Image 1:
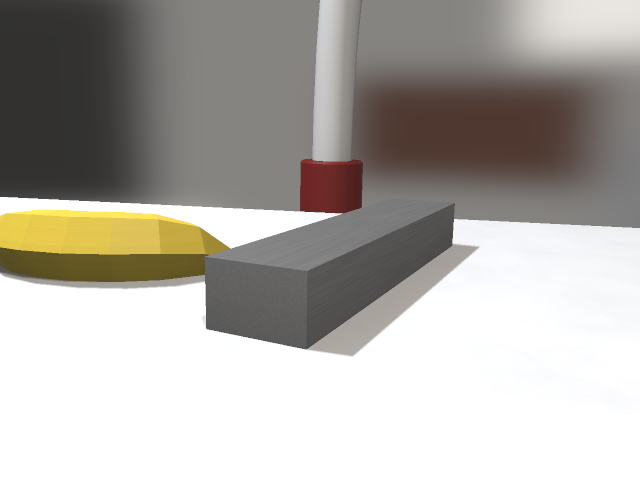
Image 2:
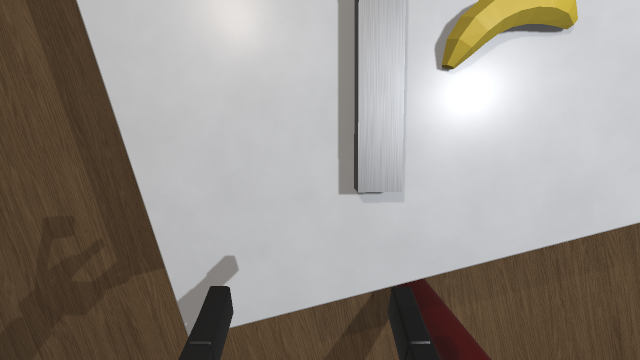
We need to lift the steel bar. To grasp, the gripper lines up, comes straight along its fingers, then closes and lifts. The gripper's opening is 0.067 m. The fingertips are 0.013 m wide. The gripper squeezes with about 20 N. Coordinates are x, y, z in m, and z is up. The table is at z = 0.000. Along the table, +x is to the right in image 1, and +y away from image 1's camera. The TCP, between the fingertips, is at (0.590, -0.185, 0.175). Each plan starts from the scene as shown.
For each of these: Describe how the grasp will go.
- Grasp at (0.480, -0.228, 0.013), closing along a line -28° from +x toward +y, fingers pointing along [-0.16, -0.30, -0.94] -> A finger hits the steel bar on the way in.
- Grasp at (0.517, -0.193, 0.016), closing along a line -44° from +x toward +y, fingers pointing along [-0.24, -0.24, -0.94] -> It swings in the fingers, since they grip too far from its center of mass.
